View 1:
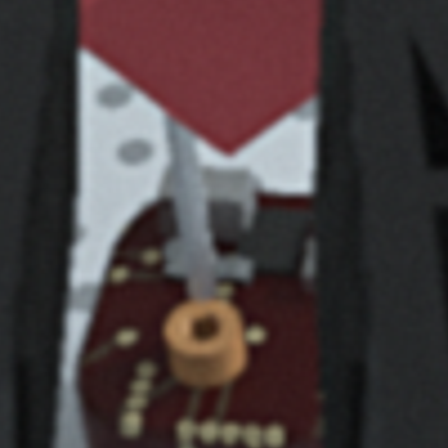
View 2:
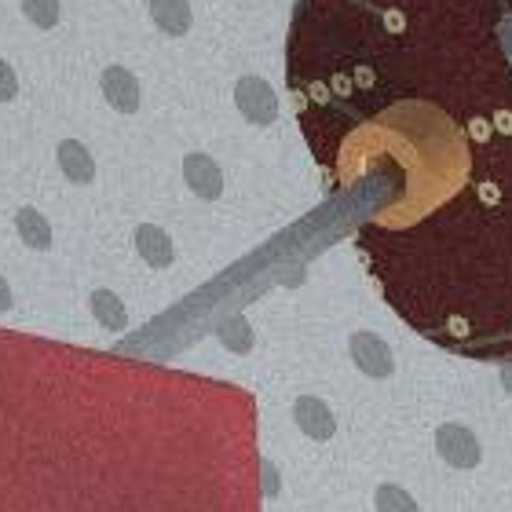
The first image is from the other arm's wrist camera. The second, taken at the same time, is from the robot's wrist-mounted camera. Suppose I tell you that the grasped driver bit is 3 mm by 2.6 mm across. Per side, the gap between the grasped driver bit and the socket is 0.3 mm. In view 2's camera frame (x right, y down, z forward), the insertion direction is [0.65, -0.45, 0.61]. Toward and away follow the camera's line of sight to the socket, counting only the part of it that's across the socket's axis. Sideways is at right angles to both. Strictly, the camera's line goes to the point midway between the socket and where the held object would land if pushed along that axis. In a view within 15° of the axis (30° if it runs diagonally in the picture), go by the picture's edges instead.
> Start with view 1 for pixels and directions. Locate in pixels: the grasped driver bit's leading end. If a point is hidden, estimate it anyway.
(203, 293)
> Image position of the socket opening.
(203, 326)
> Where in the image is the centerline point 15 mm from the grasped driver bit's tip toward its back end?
(187, 184)
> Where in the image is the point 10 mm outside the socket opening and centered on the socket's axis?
(192, 255)
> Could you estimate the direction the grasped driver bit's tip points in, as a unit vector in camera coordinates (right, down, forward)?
[0.06, 0.79, 0.61]
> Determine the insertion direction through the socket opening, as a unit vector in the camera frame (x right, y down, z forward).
[0.06, 0.79, 0.61]
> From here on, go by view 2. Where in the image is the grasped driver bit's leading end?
(378, 188)
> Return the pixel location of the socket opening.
(383, 177)
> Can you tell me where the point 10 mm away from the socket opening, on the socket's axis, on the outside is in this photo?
(294, 238)
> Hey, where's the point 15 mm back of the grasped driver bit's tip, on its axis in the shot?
(238, 285)
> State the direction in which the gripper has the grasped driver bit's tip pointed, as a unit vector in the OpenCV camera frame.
[0.65, -0.45, 0.61]
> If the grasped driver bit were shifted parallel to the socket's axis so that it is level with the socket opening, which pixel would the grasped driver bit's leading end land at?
(403, 171)
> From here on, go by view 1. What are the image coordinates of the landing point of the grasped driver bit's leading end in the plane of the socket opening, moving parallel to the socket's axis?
(206, 313)
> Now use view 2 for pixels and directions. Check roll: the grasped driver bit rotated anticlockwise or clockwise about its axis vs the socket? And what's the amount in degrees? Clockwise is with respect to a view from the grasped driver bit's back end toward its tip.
10° anticlockwise
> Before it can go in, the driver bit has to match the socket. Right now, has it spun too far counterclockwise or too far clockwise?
counterclockwise
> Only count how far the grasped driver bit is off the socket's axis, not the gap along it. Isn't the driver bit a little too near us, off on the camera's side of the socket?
Yes
